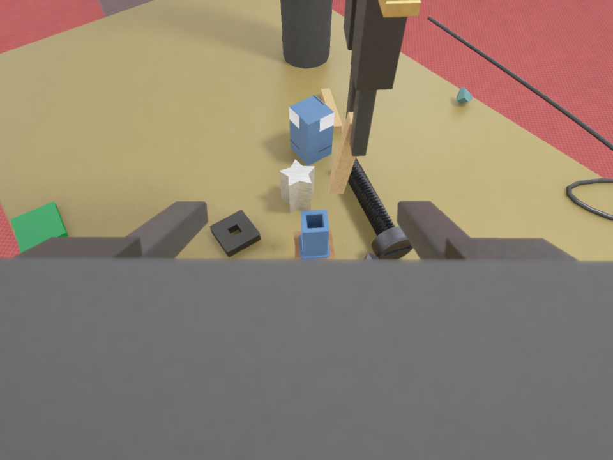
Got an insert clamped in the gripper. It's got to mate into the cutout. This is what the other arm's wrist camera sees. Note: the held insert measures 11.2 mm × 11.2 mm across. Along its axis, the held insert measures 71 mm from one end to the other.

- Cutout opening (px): [315, 220]
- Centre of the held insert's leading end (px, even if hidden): [335, 188]
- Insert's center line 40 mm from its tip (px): [346, 152]
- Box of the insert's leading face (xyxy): [328, 183, 342, 194]
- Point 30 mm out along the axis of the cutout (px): [315, 195]
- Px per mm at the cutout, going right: 1.3
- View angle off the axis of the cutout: 36°
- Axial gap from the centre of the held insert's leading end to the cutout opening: 3.8 mm
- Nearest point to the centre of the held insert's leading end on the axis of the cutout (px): [315, 217]

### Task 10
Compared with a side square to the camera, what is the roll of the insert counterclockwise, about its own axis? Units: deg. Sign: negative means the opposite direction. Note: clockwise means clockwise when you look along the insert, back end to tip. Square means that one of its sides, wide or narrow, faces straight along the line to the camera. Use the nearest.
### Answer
19

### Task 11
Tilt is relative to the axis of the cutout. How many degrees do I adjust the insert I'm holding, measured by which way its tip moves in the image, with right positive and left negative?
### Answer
8°

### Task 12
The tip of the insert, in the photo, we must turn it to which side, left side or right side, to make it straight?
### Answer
right

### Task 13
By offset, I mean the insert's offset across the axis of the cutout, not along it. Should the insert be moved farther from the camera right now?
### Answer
No

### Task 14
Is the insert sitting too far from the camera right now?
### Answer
Yes

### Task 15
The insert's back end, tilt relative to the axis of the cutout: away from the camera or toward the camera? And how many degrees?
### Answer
Away, 1°
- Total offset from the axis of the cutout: 33.2 mm
